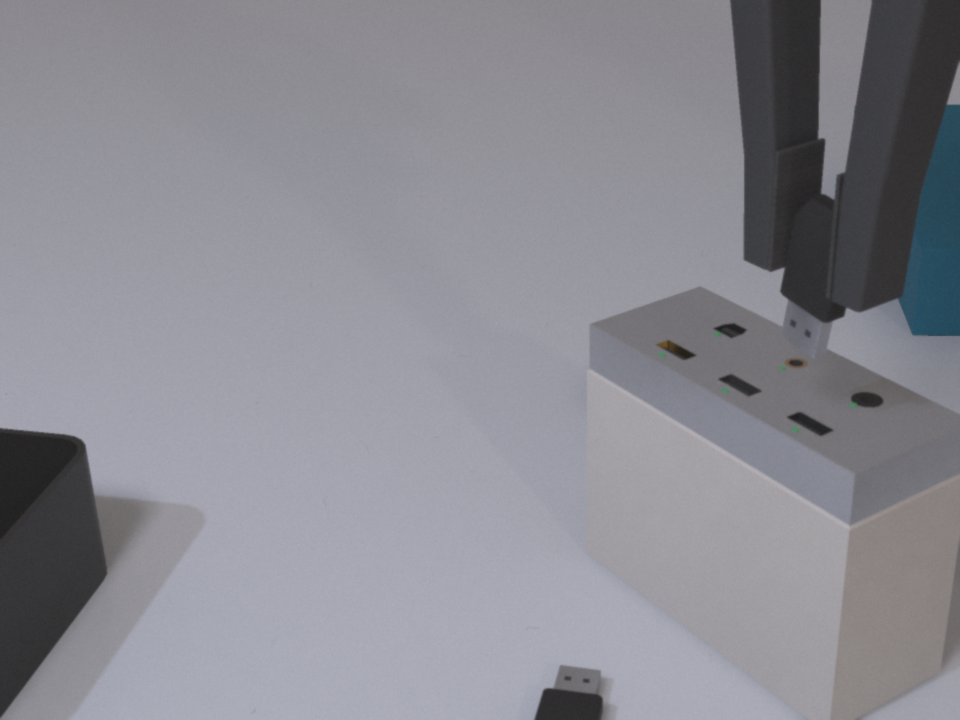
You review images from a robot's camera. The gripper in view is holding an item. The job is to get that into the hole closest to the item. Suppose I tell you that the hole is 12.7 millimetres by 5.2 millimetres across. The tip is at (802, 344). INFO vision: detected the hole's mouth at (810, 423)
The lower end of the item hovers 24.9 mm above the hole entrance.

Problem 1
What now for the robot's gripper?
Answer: Tilt the item's tail end 6.3 degrees left and 6.2 degrees to the far side, pivoting on its tip. Move the item 3.4 mm right and 3.8 mm to the far side. Then slide it straight in.
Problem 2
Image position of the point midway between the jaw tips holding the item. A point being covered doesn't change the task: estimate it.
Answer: (820, 276)
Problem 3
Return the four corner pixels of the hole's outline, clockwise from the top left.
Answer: (785, 417), (799, 411), (834, 430), (820, 436)
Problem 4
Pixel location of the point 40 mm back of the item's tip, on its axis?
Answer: (832, 206)
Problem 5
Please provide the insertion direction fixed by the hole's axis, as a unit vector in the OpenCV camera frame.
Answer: [0.03, 0.89, 0.46]
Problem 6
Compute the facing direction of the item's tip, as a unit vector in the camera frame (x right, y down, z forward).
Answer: [-0.06, 0.82, 0.57]
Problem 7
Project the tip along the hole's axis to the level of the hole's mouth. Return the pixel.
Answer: (796, 429)
